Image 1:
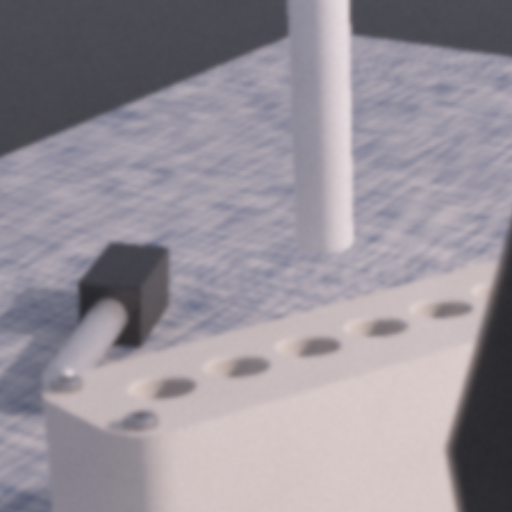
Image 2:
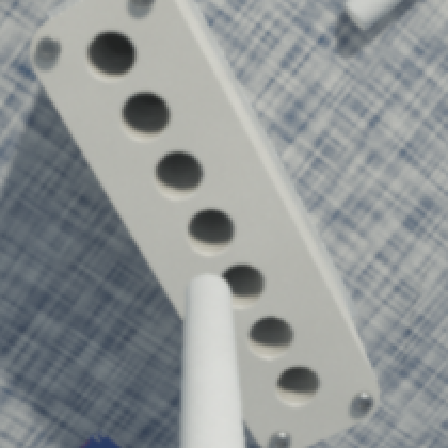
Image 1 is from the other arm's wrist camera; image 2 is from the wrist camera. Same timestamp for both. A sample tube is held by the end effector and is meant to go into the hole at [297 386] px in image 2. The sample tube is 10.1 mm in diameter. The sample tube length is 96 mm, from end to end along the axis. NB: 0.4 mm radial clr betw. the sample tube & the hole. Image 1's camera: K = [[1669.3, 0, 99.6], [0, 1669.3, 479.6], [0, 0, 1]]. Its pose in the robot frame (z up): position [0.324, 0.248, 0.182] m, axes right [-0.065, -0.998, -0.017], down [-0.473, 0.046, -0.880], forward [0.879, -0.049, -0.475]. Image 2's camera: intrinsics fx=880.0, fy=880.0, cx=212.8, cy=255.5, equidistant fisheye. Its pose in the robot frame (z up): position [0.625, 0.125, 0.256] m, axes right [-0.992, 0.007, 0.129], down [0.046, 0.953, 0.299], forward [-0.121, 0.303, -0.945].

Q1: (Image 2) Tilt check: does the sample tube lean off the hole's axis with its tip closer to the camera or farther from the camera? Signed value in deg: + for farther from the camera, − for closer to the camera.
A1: 0
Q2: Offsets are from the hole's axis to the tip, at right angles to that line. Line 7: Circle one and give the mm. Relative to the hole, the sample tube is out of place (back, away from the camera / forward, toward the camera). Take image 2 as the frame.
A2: Forward, toward the camera, 35 mm
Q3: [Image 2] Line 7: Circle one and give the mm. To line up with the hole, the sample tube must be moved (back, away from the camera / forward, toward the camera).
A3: Back, away from the camera, 35 mm
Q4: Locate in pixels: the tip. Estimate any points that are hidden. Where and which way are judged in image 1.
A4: [323, 247]
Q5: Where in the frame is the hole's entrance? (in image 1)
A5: [162, 387]
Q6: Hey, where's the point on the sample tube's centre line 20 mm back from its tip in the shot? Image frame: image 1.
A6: [321, 135]
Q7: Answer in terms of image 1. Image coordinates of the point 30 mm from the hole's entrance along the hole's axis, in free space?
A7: [151, 213]
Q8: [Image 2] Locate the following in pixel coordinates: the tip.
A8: [207, 294]
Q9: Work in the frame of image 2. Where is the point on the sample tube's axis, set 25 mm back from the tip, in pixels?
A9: [209, 344]
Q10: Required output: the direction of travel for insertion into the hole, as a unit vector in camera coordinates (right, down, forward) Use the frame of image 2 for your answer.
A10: [-0.03, -0.35, 0.94]
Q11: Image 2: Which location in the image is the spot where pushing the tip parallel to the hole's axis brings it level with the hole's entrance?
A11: [206, 268]
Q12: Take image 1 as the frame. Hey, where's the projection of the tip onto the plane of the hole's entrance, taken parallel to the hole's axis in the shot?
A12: [325, 329]
